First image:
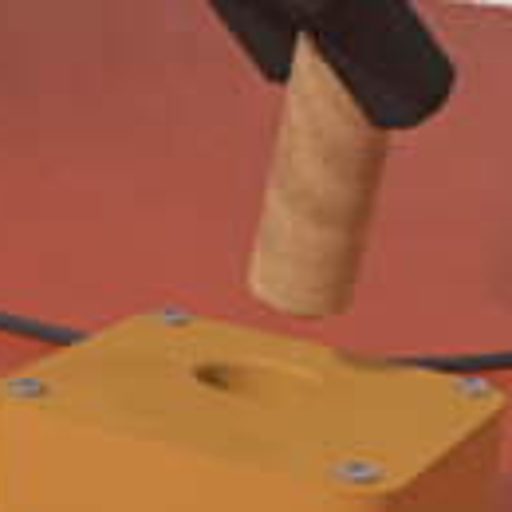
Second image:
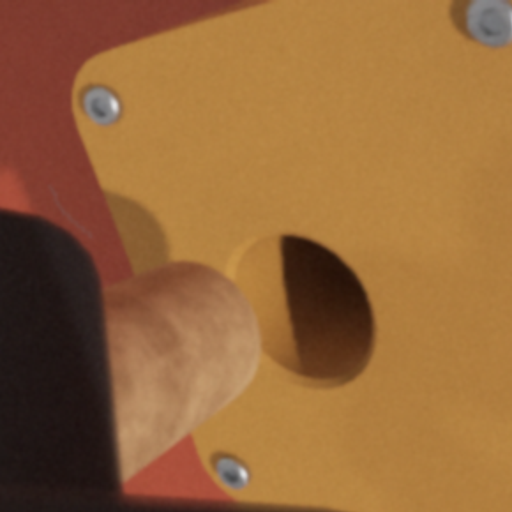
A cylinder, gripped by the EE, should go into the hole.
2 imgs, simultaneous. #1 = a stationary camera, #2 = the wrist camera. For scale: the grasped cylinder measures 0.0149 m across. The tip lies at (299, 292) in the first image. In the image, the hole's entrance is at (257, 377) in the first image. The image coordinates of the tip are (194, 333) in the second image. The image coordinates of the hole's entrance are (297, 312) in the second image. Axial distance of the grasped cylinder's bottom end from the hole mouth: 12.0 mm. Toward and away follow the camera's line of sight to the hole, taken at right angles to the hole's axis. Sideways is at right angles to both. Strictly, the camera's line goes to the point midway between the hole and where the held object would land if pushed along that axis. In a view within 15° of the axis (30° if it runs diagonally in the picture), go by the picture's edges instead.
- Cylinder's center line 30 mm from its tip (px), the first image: (342, 102)
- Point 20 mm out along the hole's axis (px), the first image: (270, 238)
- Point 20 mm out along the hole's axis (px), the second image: (191, 405)
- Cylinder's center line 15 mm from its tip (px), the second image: (116, 378)
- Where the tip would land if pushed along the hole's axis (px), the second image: (256, 283)
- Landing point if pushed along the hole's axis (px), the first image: (291, 375)

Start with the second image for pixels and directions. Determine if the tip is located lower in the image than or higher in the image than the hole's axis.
Higher

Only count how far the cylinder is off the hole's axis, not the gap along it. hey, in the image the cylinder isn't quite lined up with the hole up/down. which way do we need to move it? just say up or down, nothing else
down

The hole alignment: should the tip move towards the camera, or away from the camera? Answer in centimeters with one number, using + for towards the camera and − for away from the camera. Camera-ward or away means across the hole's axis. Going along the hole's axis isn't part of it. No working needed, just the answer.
0.19

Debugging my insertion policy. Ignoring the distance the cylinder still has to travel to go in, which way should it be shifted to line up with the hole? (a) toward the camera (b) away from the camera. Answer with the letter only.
a

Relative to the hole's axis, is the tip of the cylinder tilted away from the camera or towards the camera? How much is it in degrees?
Away, 15°

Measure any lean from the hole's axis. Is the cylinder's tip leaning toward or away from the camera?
It's leaning away from the camera.

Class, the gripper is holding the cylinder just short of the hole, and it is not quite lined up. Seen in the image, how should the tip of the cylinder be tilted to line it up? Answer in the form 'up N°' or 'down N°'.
up 4°

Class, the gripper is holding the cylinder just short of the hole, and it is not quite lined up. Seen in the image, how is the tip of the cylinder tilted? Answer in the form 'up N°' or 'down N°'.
down 4°
